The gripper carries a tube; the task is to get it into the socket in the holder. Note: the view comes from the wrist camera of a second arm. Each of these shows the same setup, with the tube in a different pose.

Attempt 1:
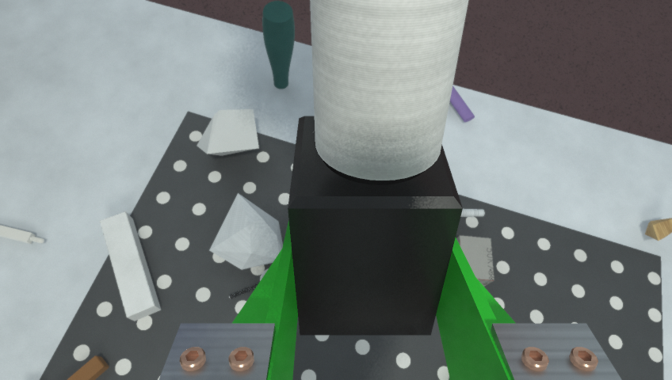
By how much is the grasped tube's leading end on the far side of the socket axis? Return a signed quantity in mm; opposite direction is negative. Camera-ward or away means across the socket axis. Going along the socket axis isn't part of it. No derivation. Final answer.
-9.1
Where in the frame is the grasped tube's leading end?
(377, 141)
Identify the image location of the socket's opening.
(375, 149)

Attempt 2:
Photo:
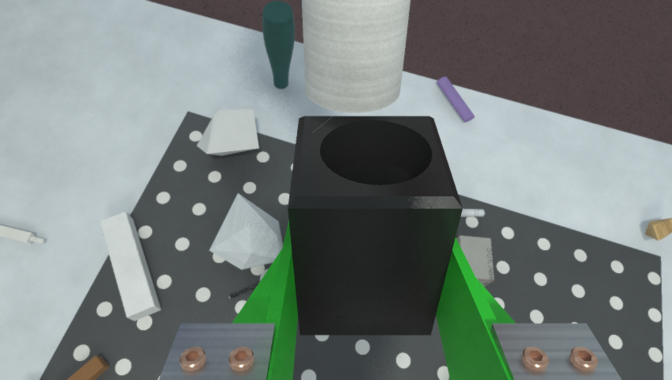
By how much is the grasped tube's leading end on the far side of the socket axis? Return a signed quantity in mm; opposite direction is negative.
26.9
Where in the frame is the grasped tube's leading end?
(352, 88)
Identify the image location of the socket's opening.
(375, 149)

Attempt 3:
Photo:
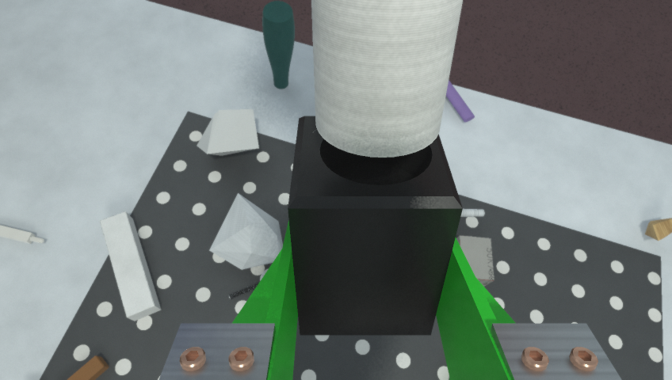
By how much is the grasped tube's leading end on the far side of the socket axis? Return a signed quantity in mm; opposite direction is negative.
-5.4
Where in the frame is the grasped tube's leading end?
(377, 121)
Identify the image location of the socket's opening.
(375, 149)

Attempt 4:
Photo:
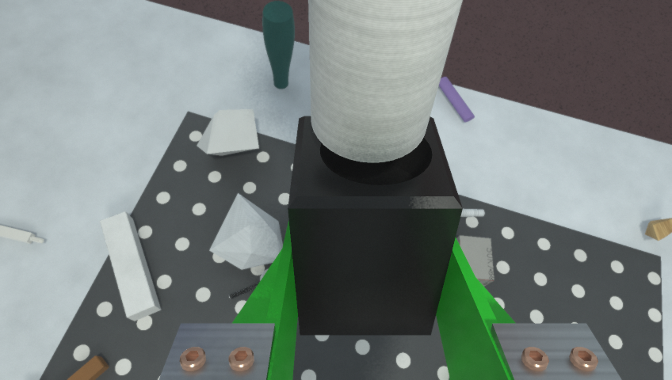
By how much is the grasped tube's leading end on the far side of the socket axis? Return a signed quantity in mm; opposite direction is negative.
0.8
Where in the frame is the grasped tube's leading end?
(368, 118)
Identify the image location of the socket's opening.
(375, 149)
